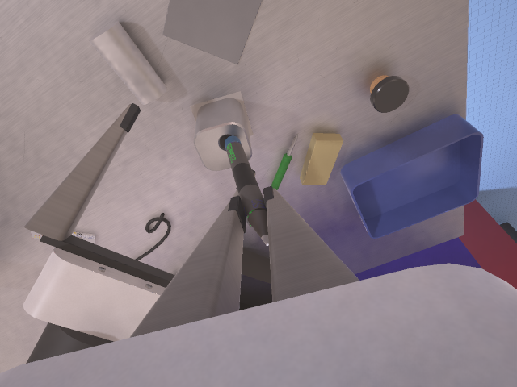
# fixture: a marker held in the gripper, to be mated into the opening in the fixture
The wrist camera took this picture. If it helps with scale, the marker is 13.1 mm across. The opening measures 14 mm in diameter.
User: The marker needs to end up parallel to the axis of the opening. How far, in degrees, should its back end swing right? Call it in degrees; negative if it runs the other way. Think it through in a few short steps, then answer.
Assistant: Leading end at (232,143)
50 mm back along its center line: (242,172)
If it were straight, that would be at (235,179)
The difference has a component of 7.7 px right
At about 1.47 px/mm, that's 7.7 / 1.47 = 5.2 mm
Its back end leans asin(5.2 / 50) = 6° that way, so its leading end points left
Answer: -6
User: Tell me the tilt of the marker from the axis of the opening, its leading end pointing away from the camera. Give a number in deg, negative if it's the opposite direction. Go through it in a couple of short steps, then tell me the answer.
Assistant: Leading end at (232,143)
50 mm back along its center line: (242,172)
If it were straight, that would be at (235,179)
The difference has a component of 6.0 px closer to the camera
At about 1.19 px/mm, that's 6.0 / 1.19 = 5.0 mm
Its back end leans asin(5.0 / 50) = 6° that way, so its leading end points farther from the camera
Answer: 6
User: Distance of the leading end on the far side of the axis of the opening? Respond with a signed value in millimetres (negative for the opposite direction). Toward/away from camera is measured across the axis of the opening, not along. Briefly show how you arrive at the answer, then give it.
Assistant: Leading end at (232,143), opening at (227,142)
Gap along the axis ≈ 2.6 mm
Pushed straight in, it lands at (232,141)
Its miss has a component of 1.0 px closer to the camera
Scale that way ≈ 1.07 px/mm
Offset = 1.0 / 1.07 = 0.9 mm
Answer: -0.9
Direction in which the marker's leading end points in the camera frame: [-0.21, -0.54, 0.81]
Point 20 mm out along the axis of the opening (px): (228,155)
